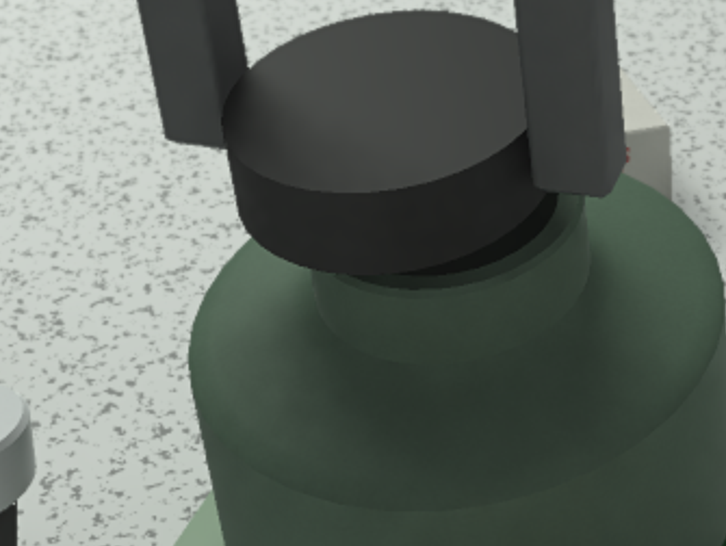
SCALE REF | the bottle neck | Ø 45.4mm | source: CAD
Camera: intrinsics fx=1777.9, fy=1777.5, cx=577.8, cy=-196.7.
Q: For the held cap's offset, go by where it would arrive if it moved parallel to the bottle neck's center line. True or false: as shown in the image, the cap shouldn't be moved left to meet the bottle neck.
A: True

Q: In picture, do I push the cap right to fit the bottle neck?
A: Yes

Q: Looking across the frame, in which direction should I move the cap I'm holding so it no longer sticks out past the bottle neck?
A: To the right.

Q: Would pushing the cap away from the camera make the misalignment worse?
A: Yes

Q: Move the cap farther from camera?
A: No

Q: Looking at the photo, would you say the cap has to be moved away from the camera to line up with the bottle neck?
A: No
